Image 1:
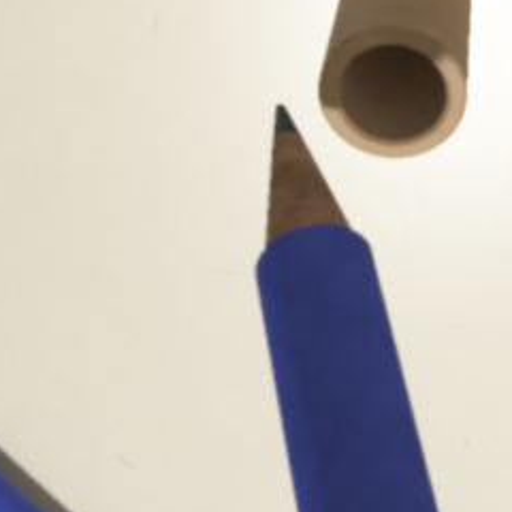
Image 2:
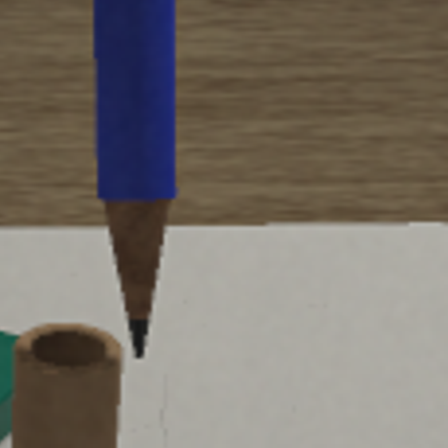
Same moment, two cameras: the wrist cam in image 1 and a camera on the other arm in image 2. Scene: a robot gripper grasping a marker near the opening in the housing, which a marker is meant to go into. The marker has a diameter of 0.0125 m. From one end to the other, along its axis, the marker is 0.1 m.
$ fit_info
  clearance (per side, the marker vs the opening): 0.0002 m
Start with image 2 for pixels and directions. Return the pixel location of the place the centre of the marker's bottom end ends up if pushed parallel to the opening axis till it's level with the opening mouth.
(138, 369)
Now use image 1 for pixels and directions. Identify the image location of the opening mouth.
(392, 95)
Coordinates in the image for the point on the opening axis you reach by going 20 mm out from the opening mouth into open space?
(380, 179)
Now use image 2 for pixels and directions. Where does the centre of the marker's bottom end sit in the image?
(139, 357)
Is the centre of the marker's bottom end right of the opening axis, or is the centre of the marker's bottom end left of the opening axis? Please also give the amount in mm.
Right, 11.5 mm
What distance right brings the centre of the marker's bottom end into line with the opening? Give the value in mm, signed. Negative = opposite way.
-11.5
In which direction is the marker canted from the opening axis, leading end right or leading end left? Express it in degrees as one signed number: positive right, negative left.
4.4
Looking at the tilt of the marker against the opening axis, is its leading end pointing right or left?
Right
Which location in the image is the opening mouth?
(68, 346)
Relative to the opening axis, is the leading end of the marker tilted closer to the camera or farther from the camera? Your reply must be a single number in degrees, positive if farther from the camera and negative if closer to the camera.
-20.8
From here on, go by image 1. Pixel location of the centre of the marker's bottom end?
(280, 107)
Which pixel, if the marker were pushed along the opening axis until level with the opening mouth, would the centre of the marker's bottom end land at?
(282, 99)
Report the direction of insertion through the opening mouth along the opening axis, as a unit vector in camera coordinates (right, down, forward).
[-0.07, -0.47, 0.88]
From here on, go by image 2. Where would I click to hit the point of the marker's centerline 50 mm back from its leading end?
(134, 34)
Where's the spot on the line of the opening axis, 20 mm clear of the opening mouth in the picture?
(74, 234)
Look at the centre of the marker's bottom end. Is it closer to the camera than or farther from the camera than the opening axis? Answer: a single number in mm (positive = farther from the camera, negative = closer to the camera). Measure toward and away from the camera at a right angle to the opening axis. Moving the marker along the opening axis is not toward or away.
-6.2
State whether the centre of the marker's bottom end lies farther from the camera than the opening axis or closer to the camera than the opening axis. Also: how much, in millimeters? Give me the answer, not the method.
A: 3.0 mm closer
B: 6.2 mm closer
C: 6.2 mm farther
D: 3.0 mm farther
B
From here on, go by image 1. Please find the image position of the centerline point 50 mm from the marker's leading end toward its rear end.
(356, 457)
